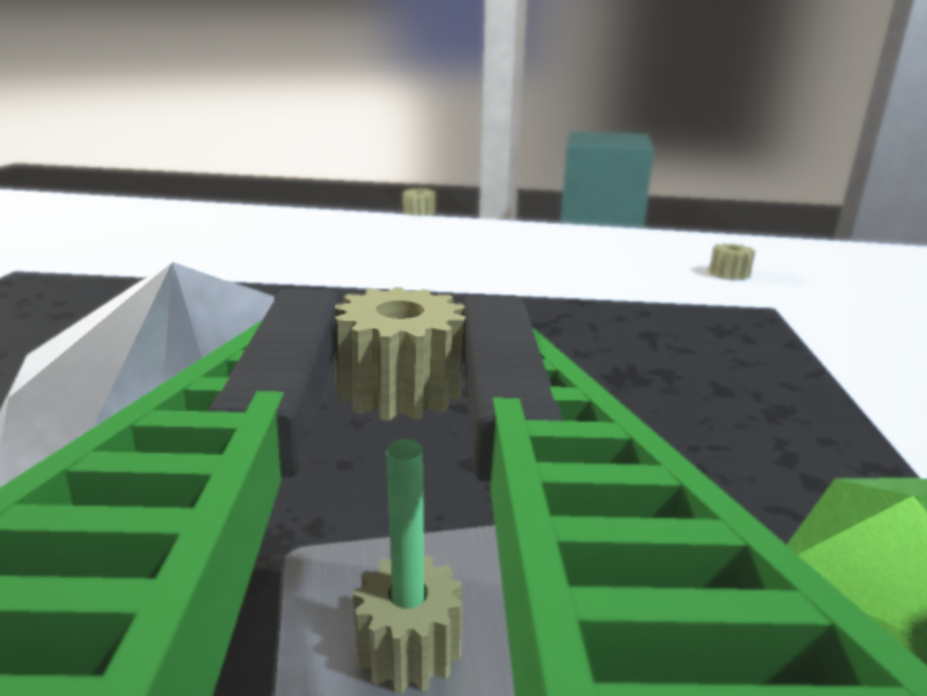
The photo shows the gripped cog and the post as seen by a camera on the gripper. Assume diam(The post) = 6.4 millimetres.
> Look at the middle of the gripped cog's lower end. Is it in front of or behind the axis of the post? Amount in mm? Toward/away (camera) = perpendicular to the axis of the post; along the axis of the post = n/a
2 mm behind

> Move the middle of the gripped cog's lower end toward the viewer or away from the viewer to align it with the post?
toward

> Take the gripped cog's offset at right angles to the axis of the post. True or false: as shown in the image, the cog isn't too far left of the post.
False

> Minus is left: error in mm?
-1 mm

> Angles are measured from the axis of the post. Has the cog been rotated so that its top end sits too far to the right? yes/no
yes

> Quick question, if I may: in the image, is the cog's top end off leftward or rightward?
It is off 2° rightward.

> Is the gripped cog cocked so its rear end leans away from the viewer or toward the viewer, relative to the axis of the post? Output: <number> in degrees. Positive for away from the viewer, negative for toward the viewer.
0

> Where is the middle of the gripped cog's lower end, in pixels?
[399, 387]

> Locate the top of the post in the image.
[404, 449]

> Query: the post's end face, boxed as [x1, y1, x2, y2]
[386, 439, 422, 459]

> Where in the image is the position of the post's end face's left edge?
[386, 450]

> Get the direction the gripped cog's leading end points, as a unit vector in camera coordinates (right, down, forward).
[-0.04, 0.91, 0.40]

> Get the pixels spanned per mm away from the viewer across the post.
3.3

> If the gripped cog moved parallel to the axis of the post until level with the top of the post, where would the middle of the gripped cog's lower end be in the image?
[400, 443]

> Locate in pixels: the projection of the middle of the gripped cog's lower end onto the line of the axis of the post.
[403, 392]
